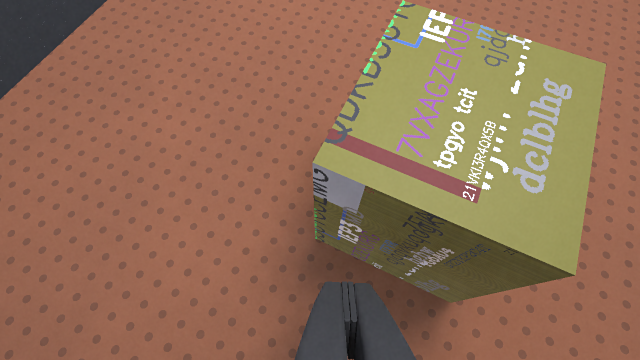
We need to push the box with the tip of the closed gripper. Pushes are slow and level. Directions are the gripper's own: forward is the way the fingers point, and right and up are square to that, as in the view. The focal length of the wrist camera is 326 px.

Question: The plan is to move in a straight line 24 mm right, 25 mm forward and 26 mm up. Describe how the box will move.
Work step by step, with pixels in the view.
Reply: The push goes from [346, 299] to [403, 211].
In the view, it goes mostly up.
The center of mass is at [429, 169]. Projected to the push's height, it's at [432, 165].
The push's line passes through the center of mass.
Pushing up, through the center of mass, slides it with almost no turn.
Answer: It slides along with almost no turn.

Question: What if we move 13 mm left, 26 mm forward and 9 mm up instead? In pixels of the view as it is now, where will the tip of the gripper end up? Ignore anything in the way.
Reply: [314, 242]

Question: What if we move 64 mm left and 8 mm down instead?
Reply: [179, 309]
